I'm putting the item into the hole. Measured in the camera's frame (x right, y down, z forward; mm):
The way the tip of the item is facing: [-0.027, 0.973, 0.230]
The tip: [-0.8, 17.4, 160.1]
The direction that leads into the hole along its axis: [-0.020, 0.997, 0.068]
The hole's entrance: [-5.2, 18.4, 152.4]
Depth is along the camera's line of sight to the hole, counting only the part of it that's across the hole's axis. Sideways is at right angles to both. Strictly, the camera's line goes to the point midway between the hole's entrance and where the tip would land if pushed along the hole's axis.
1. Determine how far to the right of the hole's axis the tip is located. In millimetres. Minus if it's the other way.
4.5
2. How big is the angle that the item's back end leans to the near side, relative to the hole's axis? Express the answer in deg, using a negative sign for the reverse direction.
9
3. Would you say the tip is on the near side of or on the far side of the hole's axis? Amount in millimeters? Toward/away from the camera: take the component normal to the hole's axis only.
Far side, 7.7 mm
